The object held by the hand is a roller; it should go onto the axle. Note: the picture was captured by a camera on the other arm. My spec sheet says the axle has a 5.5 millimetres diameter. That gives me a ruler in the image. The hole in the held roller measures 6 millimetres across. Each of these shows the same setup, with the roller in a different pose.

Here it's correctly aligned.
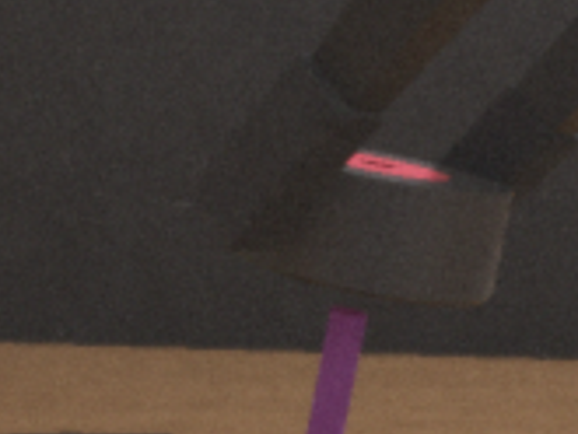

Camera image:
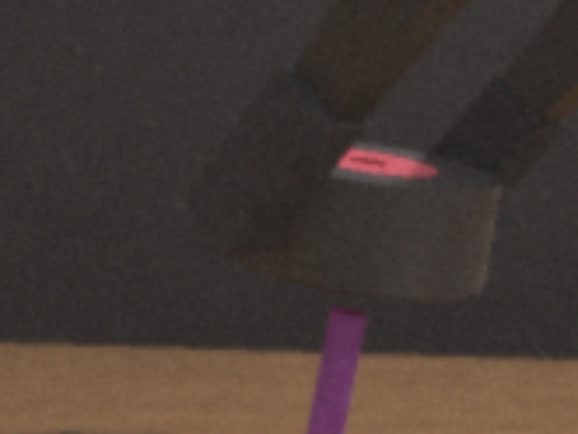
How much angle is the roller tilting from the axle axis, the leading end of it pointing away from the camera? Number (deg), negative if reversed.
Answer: 3
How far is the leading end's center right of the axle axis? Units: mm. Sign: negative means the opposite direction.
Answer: -1
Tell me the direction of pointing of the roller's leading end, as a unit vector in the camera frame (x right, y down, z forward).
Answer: [-0.13, 0.98, 0.16]
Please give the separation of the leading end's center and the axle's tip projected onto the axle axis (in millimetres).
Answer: 6 mm

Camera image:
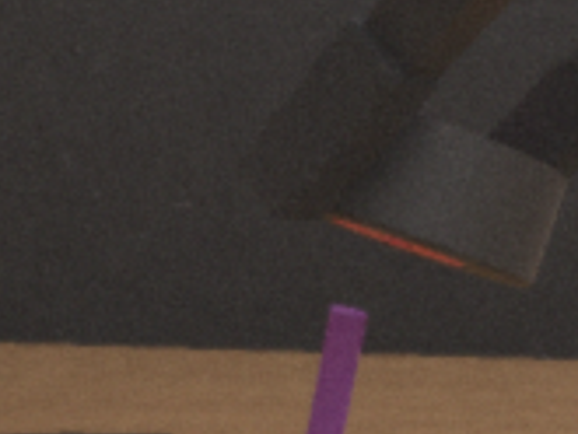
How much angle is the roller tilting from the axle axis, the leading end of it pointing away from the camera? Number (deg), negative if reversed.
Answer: -11
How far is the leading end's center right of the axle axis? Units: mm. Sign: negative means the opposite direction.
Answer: 5
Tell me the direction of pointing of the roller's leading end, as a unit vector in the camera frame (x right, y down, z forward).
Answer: [-0.34, 0.94, -0.06]
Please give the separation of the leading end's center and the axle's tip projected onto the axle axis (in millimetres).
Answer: 12 mm

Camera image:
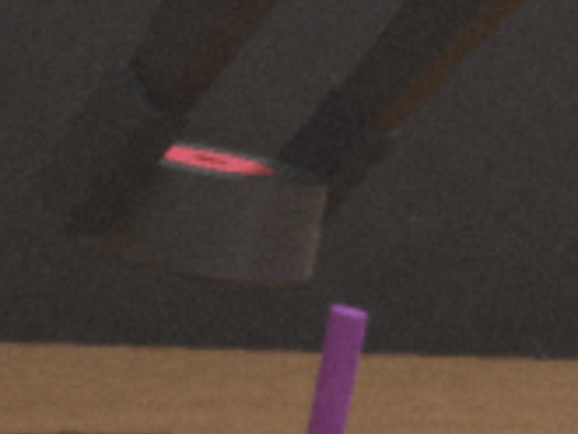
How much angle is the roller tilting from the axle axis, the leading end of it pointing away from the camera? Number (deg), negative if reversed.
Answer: 0
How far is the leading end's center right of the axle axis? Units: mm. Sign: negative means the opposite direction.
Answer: -26
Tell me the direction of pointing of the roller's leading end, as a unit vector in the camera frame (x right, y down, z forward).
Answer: [-0.18, 0.98, 0.11]
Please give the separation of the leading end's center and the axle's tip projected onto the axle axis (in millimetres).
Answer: 0 mm

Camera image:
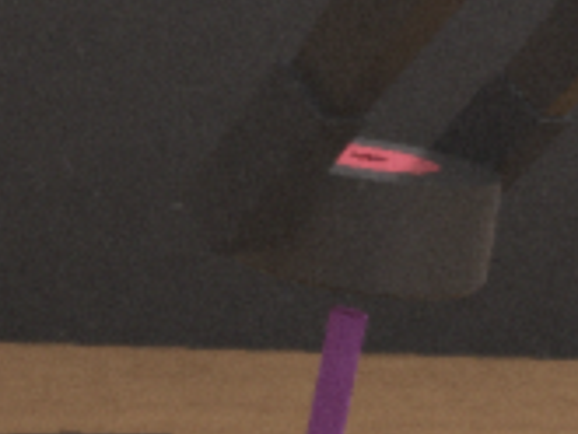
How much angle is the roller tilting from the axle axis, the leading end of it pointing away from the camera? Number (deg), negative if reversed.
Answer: 3
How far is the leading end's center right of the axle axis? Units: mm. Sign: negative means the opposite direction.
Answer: -1
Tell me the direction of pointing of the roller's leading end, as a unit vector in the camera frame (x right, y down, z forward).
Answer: [-0.13, 0.98, 0.16]
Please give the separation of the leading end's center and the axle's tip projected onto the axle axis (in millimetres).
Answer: 7 mm
